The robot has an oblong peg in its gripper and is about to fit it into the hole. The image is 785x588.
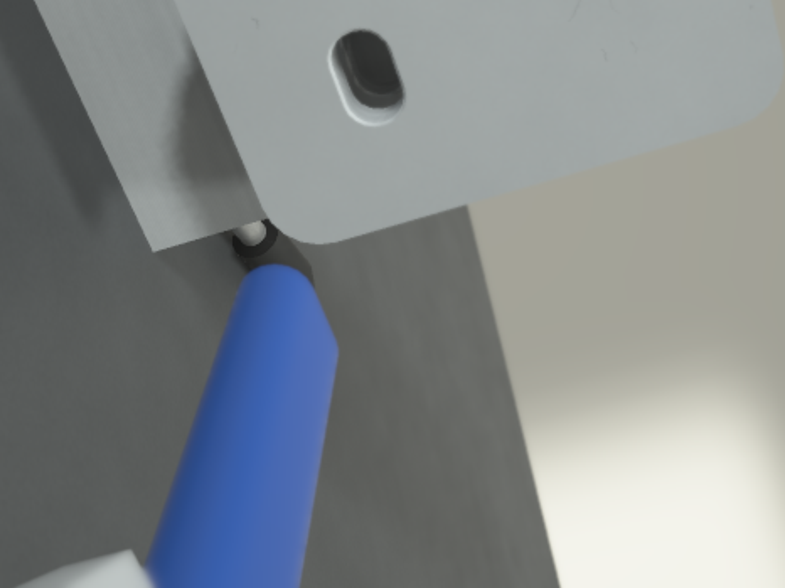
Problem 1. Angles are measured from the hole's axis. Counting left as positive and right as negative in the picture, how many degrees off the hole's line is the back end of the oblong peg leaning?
-2°
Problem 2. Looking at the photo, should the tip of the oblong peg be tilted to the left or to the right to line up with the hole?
To the right.
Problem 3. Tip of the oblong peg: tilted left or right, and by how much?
Left by 2°
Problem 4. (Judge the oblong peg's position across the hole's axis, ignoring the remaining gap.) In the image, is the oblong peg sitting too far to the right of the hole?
No
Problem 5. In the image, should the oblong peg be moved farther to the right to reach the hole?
Yes
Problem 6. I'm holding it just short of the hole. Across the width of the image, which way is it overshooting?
To the left.
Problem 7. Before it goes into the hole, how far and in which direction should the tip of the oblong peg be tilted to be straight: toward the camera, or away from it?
2° away from the camera
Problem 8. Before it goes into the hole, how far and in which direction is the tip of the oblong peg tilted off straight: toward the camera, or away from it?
2° toward the camera
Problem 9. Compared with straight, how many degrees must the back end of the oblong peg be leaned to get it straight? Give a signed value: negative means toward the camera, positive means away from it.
-2°
